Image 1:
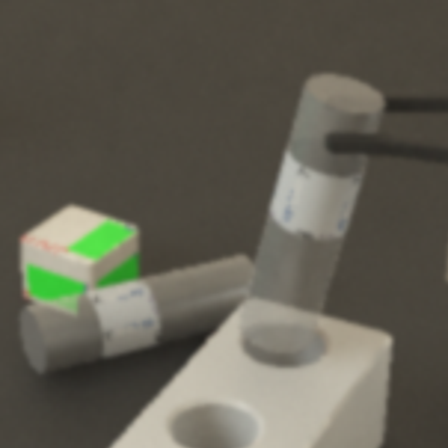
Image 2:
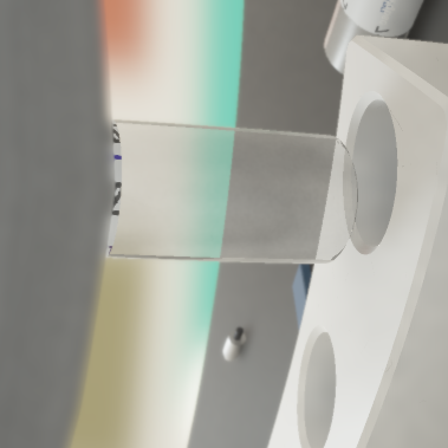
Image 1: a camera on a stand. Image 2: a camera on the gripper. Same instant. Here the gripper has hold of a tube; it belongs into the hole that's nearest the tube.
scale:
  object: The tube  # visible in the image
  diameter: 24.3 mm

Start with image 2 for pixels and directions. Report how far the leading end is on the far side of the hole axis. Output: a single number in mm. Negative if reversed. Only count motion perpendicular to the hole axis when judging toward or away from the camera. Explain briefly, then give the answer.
Image 2: leading end at (329, 199), hole at (367, 172)
Image 1: leading end at (274, 334), hole at (285, 342)
Let g be the gap along the axis, d the offset away from image 2's camera, and s the offset downward in image 2
s ≈ 5.4 mm
In image 2 it looks 7.3 mm out along the axis: 0.94 g + 0.35 d - 0.01 s = 7.3
In image 1 it looks -3.6 mm across the axis (right is positive): -1.0 d + 0.01 s = -3.6
Solving: g = 6.5 mm, d = 3.7 mm
So: +3.7

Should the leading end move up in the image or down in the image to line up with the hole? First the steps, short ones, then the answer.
Leading end at (329, 199), hole at (367, 172)
Gap along the axis ≈ 6.5 mm
Pushed straight in, it lands at (359, 201)
Its miss has a component of 28.7 px down in the image
Scale that way ≈ 5.31 px/mm
Offset = 28.7 / 5.31 = 5.4 mm
So: Up

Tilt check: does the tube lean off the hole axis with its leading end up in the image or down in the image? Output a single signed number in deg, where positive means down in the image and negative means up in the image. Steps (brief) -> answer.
Leading end at (329, 199)
30 mm back along its center line: (183, 192)
If it were straight, that would be at (177, 192)
The difference has a component of 1.5 px up in the image
At about 5.46 px/mm, that's 1.5 / 5.46 = 0.3 mm
Its rear end leans asin(0.3 / 30) = 1° that way, so its leading end points down in the image
So: +1

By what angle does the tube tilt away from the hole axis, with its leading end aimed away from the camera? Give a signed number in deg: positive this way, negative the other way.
+12
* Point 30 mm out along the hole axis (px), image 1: (288, 263)
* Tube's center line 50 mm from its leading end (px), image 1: (313, 202)
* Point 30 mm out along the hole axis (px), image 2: (215, 165)
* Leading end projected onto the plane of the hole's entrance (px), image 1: (273, 350)
